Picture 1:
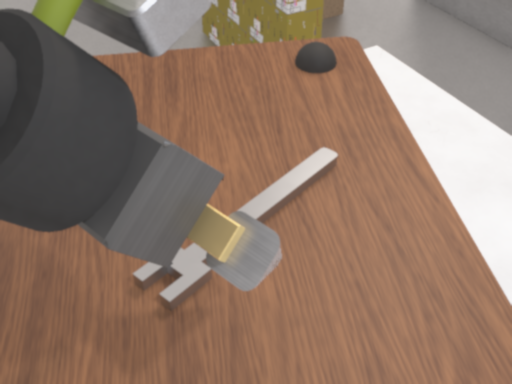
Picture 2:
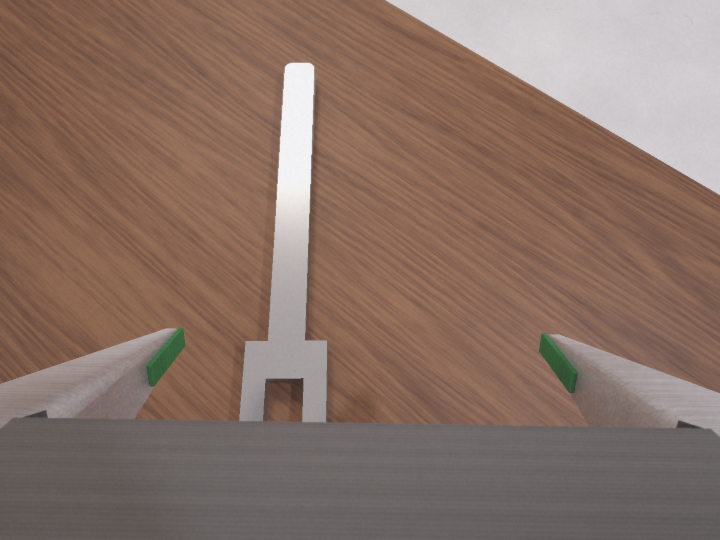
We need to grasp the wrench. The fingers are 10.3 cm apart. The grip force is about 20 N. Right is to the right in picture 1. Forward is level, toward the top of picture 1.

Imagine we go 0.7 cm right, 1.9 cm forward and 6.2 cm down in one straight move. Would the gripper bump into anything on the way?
No.
